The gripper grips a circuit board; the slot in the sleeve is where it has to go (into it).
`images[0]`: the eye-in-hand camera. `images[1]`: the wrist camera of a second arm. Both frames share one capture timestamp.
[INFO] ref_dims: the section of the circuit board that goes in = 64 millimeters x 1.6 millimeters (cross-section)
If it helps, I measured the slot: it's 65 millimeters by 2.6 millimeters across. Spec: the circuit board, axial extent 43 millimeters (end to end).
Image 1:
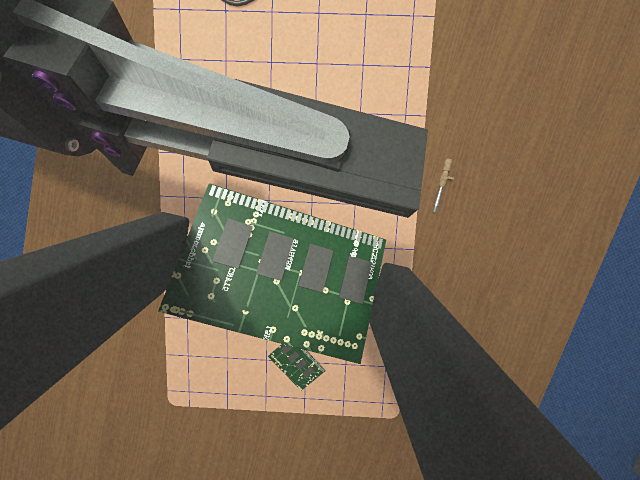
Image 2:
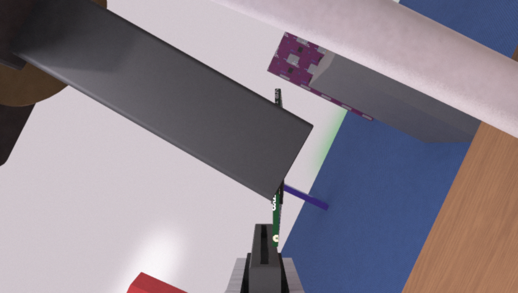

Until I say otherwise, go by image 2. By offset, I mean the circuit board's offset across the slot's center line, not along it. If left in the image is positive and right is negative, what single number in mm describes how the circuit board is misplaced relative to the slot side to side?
-5.1 mm
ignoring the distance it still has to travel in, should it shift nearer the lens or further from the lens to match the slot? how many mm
further from the lens, 2.6 mm
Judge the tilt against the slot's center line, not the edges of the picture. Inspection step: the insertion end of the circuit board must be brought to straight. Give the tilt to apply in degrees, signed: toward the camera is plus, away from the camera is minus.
3.3°
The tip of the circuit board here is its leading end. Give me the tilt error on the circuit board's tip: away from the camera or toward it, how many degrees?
Away from the camera, 3.3°
